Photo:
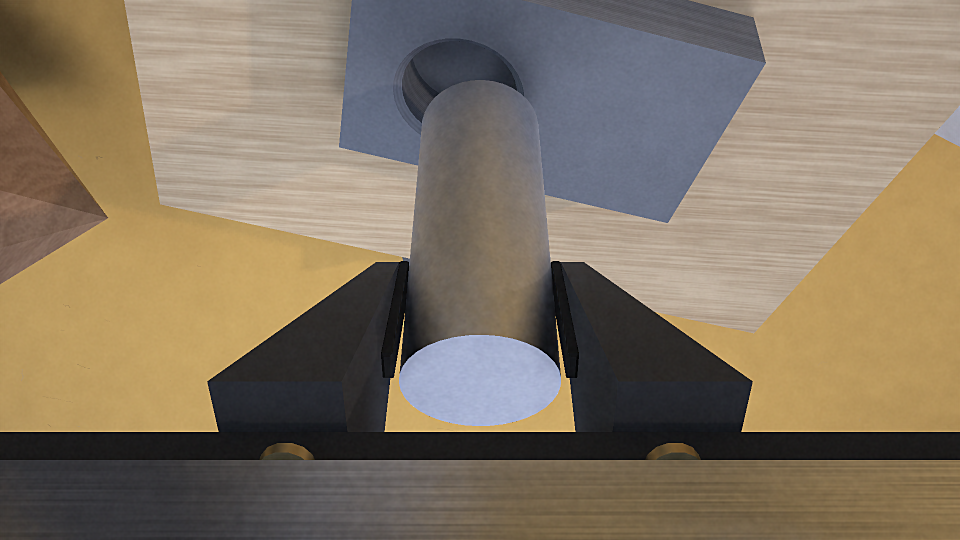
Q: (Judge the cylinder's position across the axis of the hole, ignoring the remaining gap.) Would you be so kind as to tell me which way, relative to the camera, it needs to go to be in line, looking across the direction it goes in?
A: Away from the camera
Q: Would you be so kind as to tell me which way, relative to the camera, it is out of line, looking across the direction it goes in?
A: Toward the camera
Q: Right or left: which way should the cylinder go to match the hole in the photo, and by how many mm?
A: Left, 5.3 mm
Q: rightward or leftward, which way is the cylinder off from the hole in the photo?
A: rightward
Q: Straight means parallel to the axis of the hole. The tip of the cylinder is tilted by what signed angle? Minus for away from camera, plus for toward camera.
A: -2.9°
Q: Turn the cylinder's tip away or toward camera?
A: toward
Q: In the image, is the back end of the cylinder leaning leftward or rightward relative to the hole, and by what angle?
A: Rightward, 5.3°
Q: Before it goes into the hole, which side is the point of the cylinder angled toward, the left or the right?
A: It's angled toward the left.
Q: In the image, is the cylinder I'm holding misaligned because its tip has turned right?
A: No
